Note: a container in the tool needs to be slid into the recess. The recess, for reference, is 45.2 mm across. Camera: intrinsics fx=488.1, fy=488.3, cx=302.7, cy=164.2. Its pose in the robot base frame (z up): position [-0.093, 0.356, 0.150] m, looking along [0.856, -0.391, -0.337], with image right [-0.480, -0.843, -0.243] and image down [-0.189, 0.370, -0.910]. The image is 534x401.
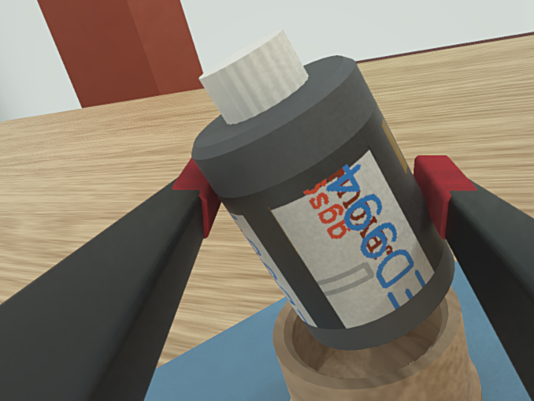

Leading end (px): (379, 290)
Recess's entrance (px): (363, 314)
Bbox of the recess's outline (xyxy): [290, 270, 440, 372]
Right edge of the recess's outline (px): (438, 298)
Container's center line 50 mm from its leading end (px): (290, 139)
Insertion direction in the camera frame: [0.24, 0.91, 0.34]
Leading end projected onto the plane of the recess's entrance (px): (387, 325)
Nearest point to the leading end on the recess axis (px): (354, 280)

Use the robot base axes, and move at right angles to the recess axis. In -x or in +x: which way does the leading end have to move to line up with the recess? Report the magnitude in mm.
+x, 9.0 mm

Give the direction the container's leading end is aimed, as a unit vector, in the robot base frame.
[-0.11, -0.23, -0.97]

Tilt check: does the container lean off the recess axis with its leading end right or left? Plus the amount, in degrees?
Right, 15°

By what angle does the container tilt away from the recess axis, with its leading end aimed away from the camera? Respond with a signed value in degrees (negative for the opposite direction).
1

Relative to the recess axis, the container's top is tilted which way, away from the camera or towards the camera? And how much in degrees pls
Towards, 1°

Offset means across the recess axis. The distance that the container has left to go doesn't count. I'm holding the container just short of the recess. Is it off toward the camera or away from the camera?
It's off toward the camera.

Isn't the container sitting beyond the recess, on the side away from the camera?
No

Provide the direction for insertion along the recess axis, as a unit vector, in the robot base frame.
[0.00, 0.00, -1.00]

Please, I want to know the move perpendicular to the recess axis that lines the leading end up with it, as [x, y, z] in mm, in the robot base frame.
[9.0, 2.1, 0.0]

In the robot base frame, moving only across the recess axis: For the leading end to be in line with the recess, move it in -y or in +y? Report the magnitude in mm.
+y, 2.1 mm
